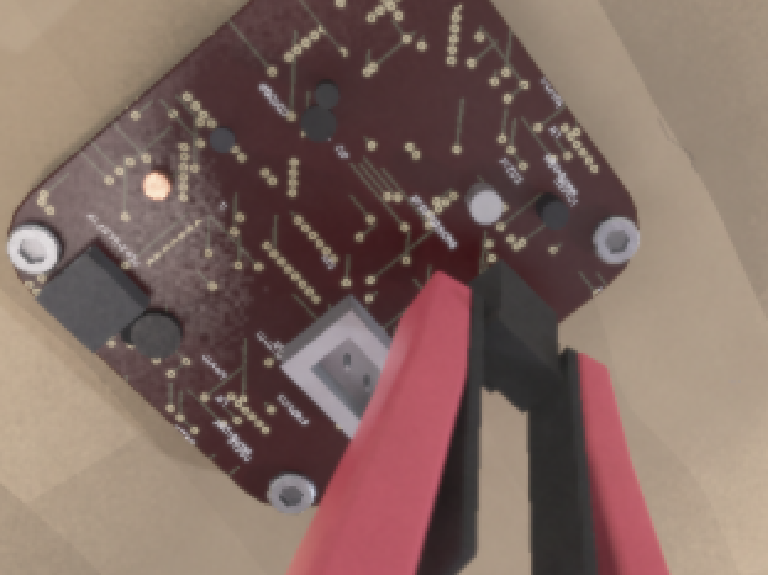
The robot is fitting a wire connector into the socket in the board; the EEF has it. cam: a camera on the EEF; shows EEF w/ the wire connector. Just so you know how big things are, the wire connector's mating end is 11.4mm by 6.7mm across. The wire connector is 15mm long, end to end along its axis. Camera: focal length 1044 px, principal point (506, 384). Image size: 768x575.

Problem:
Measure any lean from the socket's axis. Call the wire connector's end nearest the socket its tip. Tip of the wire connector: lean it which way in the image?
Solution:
Left
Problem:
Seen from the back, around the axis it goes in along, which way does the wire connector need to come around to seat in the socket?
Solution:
Clockwise
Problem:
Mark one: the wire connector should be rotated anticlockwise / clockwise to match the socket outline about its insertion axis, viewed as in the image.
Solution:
clockwise
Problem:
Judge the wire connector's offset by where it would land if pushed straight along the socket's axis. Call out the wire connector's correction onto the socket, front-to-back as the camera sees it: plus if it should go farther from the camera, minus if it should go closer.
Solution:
+7.1 mm
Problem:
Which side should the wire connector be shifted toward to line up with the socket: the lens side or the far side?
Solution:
the far side
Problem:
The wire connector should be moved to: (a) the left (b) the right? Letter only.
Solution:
a
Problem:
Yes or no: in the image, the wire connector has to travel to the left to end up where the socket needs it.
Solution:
Yes
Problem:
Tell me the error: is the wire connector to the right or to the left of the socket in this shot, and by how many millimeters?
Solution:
To the right, 22.6 millimeters
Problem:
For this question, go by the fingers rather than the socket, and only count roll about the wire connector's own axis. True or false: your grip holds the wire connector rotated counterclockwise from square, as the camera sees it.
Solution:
False
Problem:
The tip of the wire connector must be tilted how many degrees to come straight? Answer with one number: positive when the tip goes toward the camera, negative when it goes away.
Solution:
-13°
